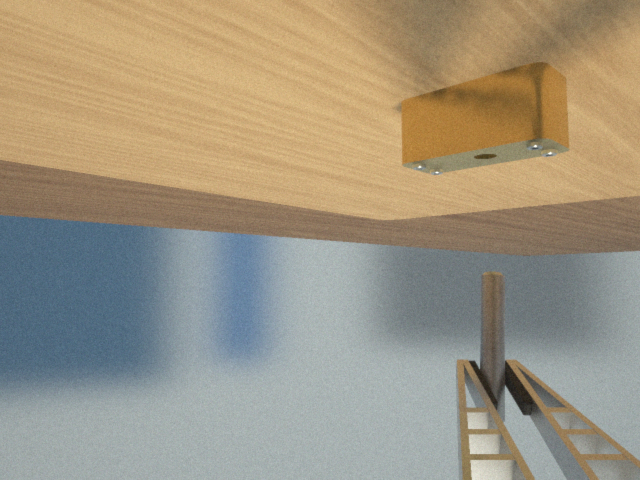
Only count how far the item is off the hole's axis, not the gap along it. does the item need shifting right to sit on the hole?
no
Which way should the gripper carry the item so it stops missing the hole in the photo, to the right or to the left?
It should carry it to the left.
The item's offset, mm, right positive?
1.2 mm
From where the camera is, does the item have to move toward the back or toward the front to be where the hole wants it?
back
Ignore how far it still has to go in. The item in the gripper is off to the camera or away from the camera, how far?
To the camera, 3.5 mm.
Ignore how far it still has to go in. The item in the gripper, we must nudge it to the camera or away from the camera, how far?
Away from the camera, 3.5 mm.
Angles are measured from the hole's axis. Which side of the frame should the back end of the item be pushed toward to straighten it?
Right
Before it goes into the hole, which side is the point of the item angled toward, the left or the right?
It's angled toward the right.
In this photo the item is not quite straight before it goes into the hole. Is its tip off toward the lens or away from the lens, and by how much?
Away from the lens, 10°
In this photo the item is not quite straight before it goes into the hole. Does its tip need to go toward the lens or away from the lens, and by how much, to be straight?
Toward the lens, 10°
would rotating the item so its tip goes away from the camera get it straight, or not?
no
